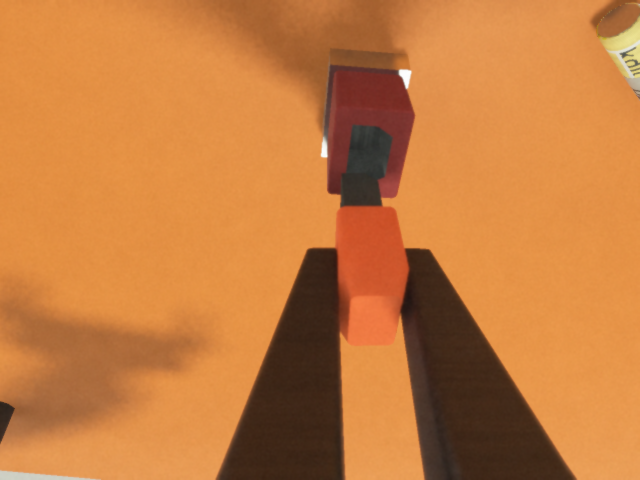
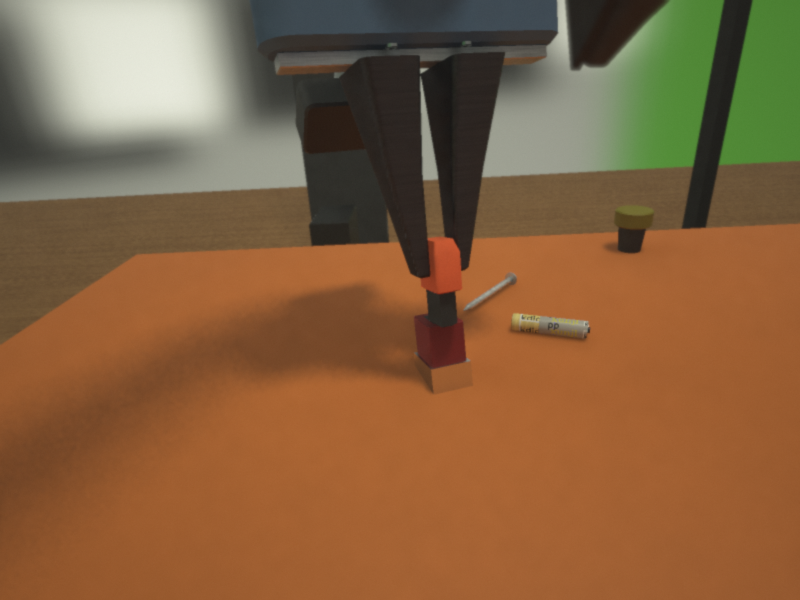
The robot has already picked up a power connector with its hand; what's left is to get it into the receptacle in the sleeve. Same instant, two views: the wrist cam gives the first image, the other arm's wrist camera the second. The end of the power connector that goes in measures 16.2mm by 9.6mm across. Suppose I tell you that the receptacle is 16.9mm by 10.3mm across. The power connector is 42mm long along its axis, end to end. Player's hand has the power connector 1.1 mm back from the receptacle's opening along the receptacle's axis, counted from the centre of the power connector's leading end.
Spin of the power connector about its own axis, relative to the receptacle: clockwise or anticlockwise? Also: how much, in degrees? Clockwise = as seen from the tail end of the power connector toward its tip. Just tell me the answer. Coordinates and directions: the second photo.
anticlockwise, 4 degrees
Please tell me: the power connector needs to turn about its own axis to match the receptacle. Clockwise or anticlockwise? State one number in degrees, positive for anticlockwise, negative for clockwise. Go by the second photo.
-4
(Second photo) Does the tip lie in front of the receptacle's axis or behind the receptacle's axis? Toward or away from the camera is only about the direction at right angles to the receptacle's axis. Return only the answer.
in front
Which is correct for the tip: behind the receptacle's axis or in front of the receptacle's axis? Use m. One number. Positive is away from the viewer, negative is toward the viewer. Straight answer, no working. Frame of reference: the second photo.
-0.0119
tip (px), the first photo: (358, 197)
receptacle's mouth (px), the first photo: (368, 156)
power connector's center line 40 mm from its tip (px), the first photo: (372, 315)
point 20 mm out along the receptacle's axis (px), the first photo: (375, 204)
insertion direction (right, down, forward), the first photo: [0.01, -0.67, 0.75]
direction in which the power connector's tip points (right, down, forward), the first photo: [-0.01, -0.67, 0.75]
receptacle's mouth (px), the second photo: (437, 318)
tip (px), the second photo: (443, 322)
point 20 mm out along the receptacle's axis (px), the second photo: (433, 281)
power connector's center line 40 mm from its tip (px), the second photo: (437, 242)
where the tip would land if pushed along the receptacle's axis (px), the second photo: (444, 324)
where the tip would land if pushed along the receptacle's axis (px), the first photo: (358, 195)
